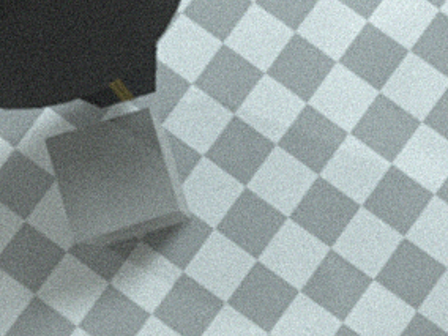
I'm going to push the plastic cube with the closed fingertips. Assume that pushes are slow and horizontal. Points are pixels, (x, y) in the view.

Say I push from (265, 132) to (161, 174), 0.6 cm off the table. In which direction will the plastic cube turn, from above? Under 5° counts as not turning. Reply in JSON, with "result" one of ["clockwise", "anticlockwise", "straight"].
{"result": "straight"}
